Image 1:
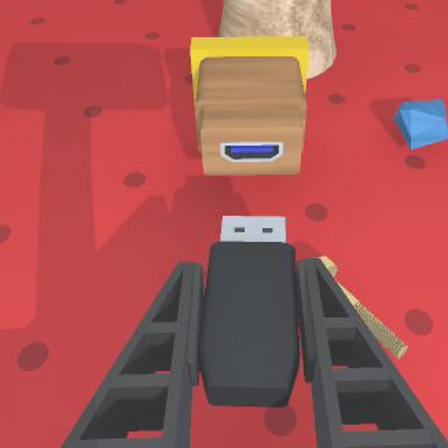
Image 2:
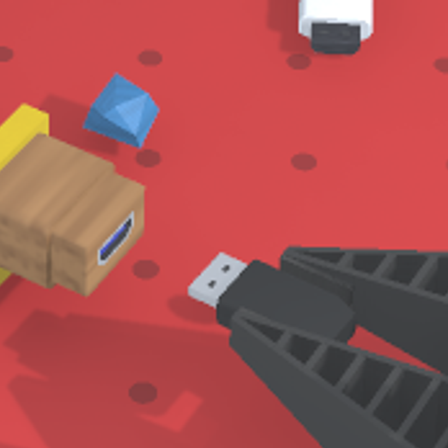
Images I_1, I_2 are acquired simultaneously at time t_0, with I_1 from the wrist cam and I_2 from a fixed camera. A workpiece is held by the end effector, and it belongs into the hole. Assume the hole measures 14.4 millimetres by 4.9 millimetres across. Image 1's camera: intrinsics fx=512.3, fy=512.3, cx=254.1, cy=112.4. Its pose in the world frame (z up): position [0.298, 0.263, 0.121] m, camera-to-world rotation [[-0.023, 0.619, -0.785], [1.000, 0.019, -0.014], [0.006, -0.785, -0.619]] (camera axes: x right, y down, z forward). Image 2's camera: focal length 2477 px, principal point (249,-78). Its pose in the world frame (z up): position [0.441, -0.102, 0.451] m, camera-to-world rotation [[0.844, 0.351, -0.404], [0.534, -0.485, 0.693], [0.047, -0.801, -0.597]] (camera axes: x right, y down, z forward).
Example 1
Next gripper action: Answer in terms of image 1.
Swing the workpiece's back end 3.0° right, pivoting on its tip. Move the workpiece 1.4 mm to the far side. Then guide it straight in.
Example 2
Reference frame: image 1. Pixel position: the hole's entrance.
(251,152)
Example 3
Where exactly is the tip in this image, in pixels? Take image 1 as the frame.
(254,222)
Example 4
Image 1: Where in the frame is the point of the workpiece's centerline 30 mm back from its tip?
(249,349)
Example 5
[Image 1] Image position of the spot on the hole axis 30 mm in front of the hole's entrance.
(254,244)
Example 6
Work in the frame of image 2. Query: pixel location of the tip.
(204,276)
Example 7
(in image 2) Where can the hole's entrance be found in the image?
(115,240)
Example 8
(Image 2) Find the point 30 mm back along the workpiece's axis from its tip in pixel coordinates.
(311,325)
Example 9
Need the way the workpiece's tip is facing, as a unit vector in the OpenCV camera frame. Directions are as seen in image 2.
[-0.84, -0.33, 0.43]
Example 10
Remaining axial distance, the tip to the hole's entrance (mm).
24.9 mm
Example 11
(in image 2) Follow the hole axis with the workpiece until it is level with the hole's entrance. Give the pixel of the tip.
(115,237)
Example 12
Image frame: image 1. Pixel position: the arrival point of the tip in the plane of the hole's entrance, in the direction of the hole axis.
(251,148)
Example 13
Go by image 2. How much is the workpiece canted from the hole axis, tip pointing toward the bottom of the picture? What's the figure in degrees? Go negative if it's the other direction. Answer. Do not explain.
-1.1
